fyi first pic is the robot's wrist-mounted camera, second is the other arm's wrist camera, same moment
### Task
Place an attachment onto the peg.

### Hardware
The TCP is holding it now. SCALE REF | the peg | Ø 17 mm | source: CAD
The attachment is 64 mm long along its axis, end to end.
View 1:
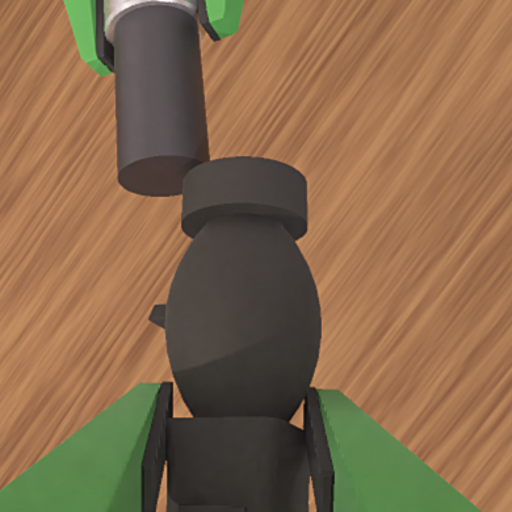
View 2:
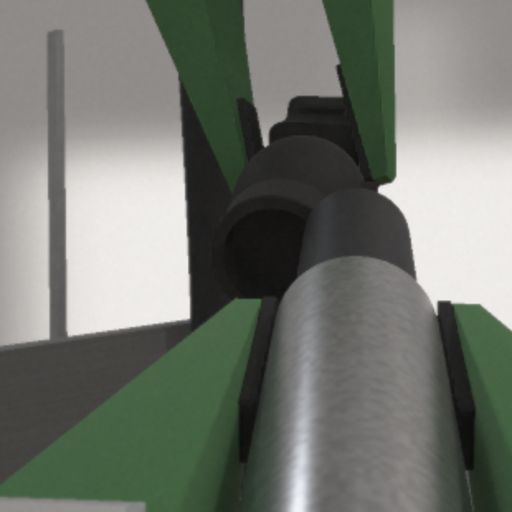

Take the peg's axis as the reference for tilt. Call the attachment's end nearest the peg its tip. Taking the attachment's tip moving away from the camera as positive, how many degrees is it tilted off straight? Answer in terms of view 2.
3°

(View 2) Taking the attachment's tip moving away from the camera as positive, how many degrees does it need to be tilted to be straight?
-3°

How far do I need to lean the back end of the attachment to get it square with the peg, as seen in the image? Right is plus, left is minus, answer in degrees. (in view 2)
-6°

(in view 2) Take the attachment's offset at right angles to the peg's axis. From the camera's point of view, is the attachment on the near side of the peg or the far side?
The far side.

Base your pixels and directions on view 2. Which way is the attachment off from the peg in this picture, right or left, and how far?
Left, 12.8 mm

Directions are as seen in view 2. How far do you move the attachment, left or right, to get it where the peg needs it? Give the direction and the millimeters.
12.8 mm right
